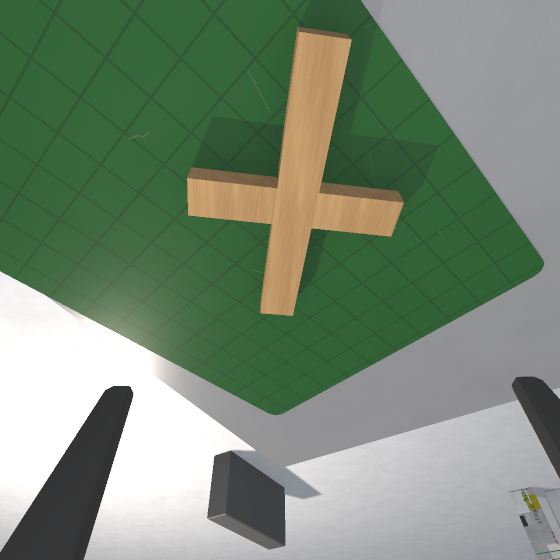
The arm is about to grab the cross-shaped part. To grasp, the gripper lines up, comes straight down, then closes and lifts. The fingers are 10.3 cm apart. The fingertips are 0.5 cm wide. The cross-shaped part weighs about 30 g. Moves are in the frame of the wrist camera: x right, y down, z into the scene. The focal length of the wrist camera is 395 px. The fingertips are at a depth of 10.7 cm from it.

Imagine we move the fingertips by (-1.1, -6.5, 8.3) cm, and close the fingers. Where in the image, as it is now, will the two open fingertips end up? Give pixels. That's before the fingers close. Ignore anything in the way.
(174, 206) and (388, 201)

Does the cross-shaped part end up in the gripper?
No

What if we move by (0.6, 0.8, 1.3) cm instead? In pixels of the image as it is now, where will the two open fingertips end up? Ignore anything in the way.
(167, 405) and (508, 397)

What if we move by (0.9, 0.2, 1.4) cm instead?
(179, 382) and (518, 374)

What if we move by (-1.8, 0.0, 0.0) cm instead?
(64, 390) and (445, 381)

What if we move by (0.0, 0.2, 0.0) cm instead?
(132, 398) and (513, 390)

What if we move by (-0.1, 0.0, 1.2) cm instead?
(145, 379) and (487, 371)

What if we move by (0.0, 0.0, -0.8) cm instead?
(119, 399) and (533, 390)

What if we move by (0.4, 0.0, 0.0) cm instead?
(148, 390) and (529, 381)
